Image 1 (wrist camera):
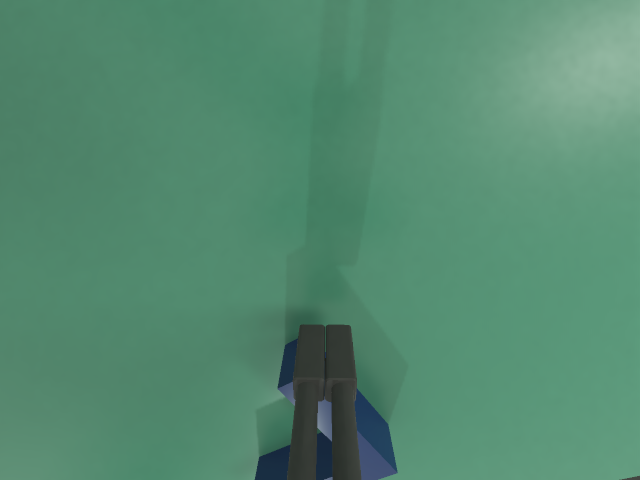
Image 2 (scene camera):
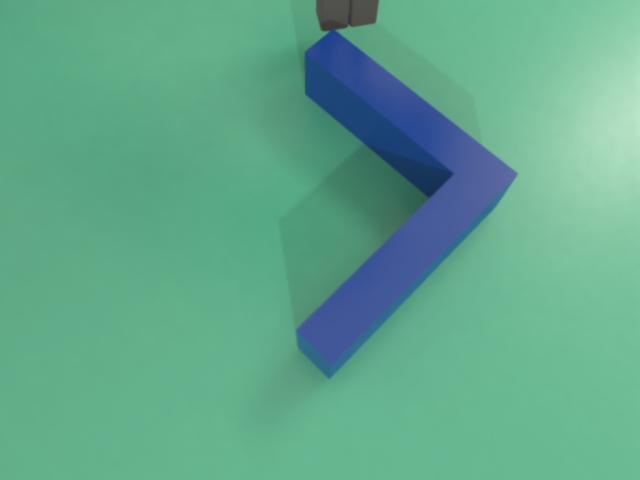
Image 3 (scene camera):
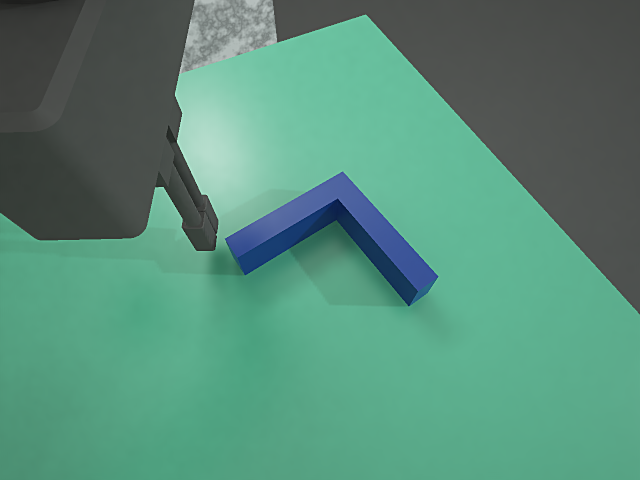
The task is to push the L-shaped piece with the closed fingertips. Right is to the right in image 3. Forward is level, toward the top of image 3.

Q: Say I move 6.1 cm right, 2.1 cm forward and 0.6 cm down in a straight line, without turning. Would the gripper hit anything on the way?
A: Yes
